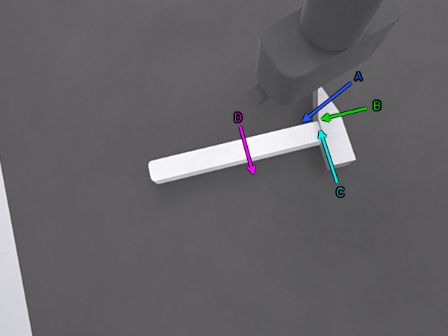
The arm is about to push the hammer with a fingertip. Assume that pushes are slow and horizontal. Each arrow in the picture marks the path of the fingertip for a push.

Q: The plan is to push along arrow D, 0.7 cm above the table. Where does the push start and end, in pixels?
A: From [240, 127] to [252, 172]

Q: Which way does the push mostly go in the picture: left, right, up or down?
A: down

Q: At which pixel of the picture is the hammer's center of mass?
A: [319, 134]

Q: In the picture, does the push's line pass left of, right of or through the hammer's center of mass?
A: Left of it

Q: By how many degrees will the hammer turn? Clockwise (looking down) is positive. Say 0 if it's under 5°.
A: -25
